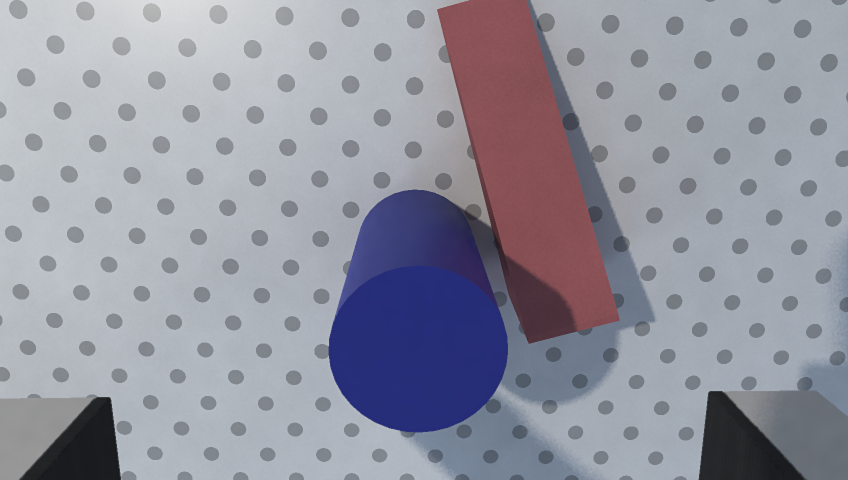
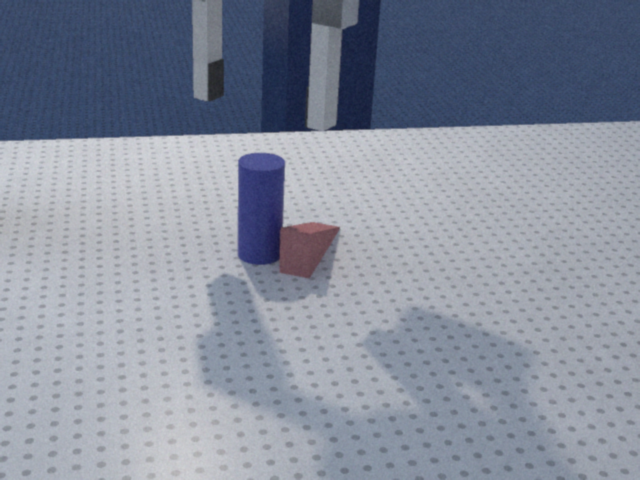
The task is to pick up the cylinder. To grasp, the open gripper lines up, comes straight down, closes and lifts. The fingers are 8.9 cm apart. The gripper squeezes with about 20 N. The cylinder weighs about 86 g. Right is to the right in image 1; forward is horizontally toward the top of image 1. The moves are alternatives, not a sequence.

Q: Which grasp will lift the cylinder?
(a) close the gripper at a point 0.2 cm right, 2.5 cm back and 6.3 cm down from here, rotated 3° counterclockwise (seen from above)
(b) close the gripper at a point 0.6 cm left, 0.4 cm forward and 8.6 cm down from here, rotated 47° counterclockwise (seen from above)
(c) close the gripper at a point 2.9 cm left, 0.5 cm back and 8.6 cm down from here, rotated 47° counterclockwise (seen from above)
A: (b)

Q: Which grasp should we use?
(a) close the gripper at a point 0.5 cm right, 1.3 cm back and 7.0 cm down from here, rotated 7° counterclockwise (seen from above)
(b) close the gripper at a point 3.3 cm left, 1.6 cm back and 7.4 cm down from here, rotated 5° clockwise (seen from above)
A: (a)

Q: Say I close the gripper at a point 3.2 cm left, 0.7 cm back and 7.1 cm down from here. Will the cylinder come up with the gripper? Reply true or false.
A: false

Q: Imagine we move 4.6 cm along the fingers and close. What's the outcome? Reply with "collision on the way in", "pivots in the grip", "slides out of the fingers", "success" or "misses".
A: success

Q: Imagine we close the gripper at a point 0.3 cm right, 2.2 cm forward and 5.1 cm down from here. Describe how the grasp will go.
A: A finger catches its edge, and pushes it aside.

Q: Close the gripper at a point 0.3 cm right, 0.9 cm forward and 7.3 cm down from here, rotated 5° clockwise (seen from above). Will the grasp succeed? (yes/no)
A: yes

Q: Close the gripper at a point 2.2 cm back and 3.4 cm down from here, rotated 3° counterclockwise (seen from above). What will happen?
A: The fingers miss it, and close on air.

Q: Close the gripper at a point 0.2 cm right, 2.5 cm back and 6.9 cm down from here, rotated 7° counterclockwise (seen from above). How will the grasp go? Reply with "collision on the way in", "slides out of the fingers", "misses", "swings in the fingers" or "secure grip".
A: slides out of the fingers

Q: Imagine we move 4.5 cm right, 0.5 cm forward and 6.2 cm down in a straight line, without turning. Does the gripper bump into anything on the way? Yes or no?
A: Yes

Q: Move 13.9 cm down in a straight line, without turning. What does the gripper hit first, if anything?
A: The wedge
